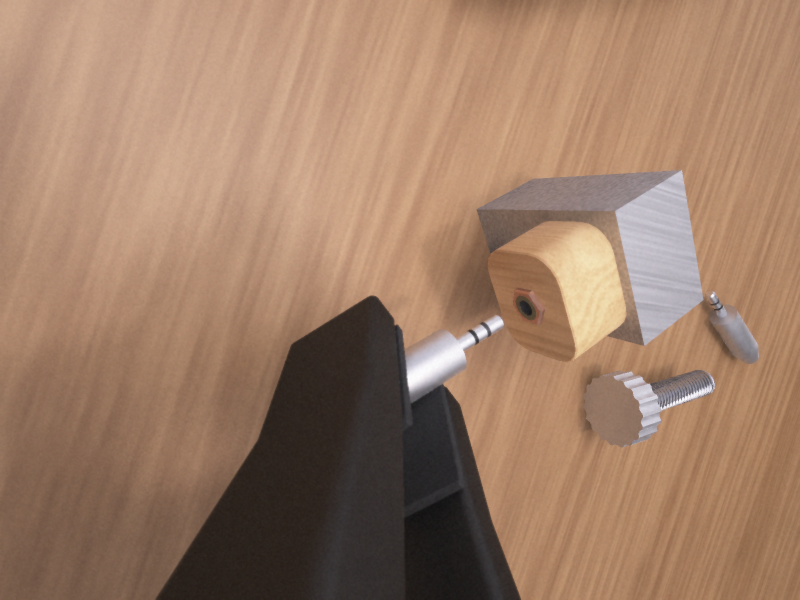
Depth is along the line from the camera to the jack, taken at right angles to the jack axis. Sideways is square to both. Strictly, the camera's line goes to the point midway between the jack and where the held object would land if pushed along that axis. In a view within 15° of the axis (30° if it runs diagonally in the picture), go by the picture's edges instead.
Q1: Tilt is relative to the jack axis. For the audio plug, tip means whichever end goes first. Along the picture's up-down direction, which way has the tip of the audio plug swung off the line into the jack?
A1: Downward
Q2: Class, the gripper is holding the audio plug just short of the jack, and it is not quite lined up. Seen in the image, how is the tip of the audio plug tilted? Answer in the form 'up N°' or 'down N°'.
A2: down 2°
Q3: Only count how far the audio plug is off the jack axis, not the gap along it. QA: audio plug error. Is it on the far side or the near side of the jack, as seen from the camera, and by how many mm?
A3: Near side, 0.8 mm
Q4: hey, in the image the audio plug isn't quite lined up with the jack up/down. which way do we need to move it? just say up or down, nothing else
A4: down
